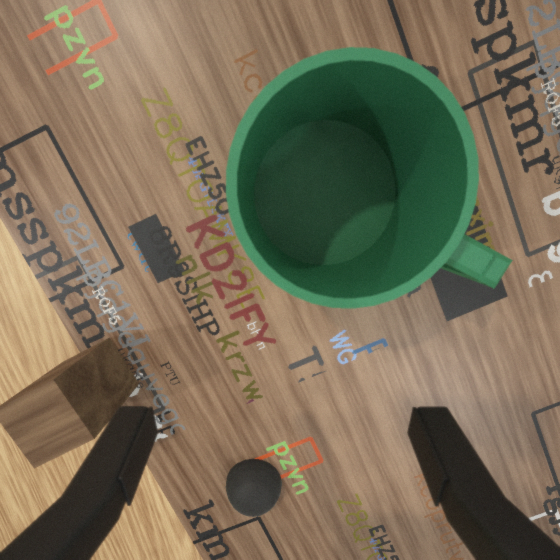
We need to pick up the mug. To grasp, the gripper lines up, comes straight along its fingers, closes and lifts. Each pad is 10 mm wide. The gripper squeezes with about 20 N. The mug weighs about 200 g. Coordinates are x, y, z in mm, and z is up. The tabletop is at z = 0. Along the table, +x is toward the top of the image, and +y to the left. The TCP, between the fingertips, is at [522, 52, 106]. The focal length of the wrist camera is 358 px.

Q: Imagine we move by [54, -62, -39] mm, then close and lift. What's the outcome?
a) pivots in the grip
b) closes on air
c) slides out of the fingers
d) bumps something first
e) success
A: e

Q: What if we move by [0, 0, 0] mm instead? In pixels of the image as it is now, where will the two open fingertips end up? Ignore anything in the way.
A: [155, 420] and [409, 420]

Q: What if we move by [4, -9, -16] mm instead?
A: [200, 380] and [421, 380]

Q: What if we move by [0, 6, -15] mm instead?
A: [151, 392] and [372, 392]

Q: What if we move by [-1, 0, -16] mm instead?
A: [173, 392] and [392, 392]

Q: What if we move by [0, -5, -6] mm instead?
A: [178, 406] and [419, 406]

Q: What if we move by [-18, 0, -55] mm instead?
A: [202, 384] and [362, 384]

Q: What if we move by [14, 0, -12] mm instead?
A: [166, 354] and [399, 354]
